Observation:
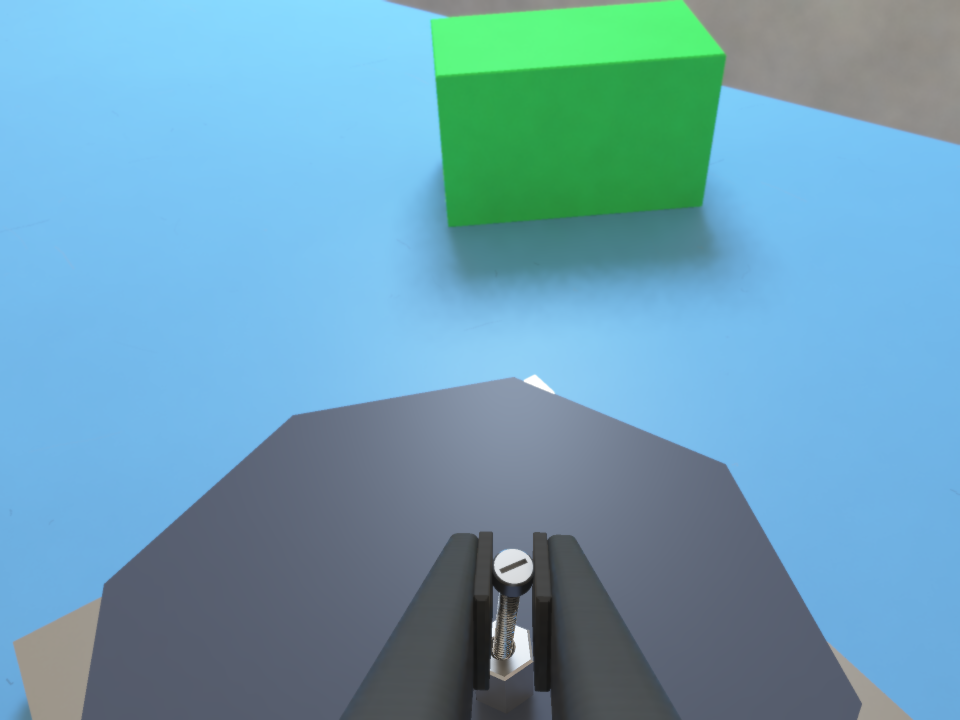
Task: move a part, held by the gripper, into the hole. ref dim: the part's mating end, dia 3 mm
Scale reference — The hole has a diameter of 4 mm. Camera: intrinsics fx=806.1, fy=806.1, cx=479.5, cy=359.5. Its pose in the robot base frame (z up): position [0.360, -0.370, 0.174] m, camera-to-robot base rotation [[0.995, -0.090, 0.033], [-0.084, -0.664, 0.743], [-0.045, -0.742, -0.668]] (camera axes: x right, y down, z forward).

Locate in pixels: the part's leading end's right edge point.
(511, 651)
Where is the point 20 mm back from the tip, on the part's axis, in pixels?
(511, 584)
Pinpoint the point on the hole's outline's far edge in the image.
(500, 634)
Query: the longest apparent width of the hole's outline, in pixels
26 px
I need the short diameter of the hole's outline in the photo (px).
24 px
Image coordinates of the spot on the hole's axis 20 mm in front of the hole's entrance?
(497, 573)
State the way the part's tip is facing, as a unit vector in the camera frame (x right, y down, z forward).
[-0.04, 0.71, 0.71]
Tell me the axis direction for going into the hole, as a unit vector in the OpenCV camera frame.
[0.04, 0.74, 0.67]
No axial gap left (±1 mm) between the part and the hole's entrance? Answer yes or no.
Yes
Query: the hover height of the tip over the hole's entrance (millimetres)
0.3 mm
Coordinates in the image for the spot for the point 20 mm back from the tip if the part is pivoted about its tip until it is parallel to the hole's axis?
(498, 577)
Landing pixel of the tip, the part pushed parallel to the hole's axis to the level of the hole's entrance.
(502, 652)
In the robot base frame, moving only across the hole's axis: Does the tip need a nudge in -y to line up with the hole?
No
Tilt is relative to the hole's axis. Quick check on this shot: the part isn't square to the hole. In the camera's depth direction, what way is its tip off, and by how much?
Away from the camera, 3°
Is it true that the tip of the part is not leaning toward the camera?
Yes
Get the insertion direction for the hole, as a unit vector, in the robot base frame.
[0.00, 0.00, -1.00]
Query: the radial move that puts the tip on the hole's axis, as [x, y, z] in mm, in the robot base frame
[0.0, 0.9, 0.0]
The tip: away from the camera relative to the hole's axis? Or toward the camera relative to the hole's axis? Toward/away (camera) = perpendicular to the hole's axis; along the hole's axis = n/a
Toward
